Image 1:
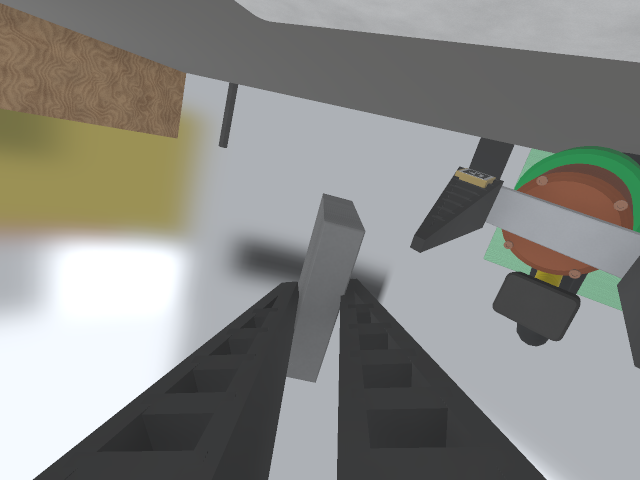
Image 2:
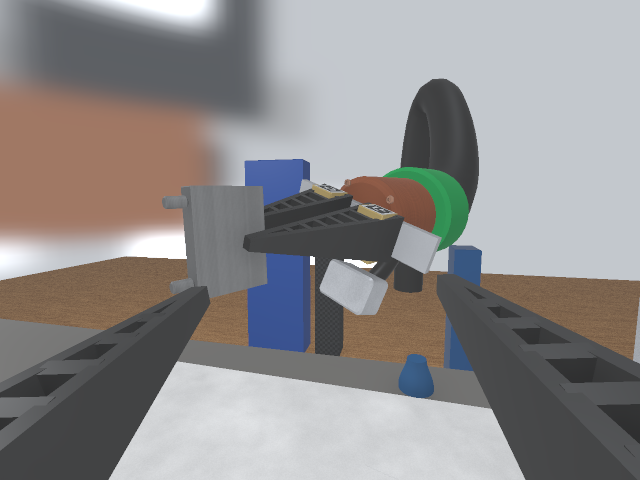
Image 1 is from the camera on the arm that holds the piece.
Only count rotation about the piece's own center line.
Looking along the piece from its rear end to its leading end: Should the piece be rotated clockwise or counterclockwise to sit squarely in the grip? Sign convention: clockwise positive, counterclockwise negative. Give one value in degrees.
-19.7

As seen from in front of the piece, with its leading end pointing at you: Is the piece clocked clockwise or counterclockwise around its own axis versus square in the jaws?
counterclockwise

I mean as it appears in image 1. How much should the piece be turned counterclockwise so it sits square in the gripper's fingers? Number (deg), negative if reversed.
19.7

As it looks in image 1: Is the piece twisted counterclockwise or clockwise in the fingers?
clockwise
